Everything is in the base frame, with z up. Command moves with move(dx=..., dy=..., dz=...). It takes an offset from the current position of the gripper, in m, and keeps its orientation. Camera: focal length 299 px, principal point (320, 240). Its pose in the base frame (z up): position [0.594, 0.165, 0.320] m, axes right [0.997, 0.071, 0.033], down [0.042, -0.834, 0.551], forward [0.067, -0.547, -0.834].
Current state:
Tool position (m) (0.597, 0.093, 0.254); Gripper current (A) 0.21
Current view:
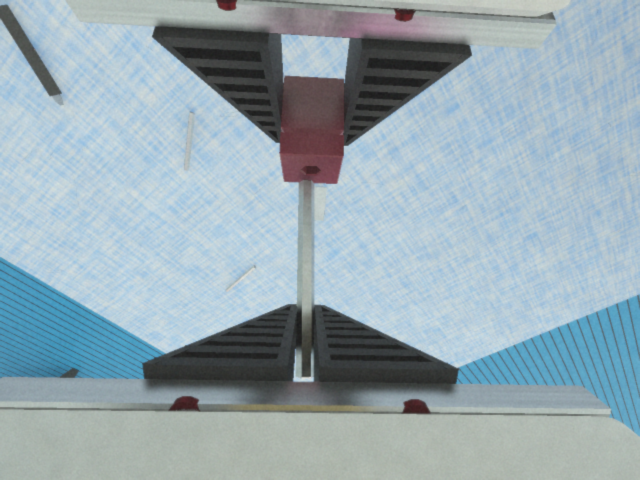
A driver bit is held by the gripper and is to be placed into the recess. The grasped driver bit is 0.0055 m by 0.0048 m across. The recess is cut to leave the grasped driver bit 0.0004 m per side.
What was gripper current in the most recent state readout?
0.21 A
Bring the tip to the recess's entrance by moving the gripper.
move(dx=0.001, dy=0.005, dz=0.002)
